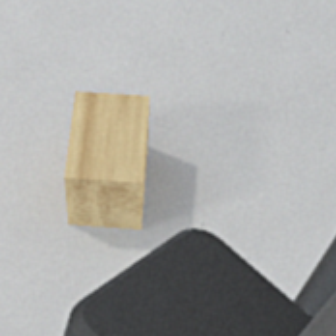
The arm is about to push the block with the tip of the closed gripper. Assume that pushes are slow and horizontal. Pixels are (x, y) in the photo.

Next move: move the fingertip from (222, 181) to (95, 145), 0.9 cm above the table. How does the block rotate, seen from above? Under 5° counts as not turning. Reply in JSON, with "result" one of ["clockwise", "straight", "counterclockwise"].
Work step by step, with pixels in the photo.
In the photo, it goes mostly left.
The center of mass is at (108, 160). Projected to the push's height, it's at (108, 171).
The push's line passes above the center of mass.
Pushing left, above the center of mass, turns it counterclockwise.
Answer: {"result": "counterclockwise"}
